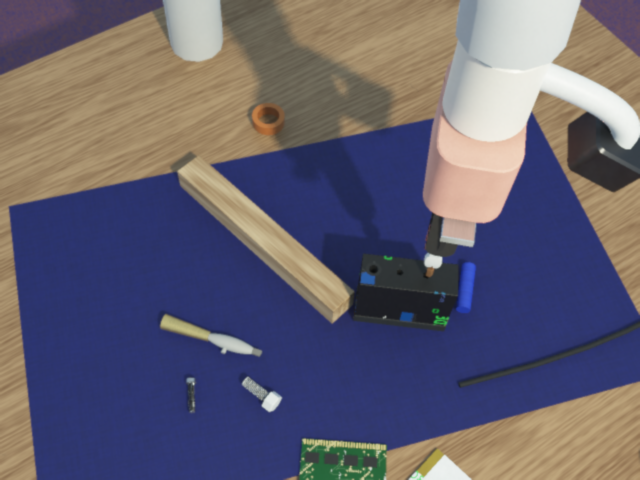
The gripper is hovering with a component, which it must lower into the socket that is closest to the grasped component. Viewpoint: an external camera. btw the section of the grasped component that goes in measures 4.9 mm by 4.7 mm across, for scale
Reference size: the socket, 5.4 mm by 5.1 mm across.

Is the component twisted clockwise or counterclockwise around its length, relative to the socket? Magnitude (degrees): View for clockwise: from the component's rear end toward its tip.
Hard to tell from this view: somewhere between 9° clockwise and 31° counterclockwise. I'd look again from closer, or from another side.
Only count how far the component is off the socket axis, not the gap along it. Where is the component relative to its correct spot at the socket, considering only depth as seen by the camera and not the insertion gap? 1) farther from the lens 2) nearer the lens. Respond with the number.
2
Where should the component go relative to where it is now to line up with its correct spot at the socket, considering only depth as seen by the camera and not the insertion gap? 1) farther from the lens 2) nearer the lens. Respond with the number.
1
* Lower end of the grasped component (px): (428, 274)
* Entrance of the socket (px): (426, 275)
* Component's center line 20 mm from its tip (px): (433, 259)
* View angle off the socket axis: 29°
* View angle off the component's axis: 33°
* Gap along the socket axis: 5 mm
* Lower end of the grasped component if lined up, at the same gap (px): (427, 272)
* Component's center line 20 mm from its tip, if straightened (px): (433, 260)
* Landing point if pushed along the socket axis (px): (427, 277)
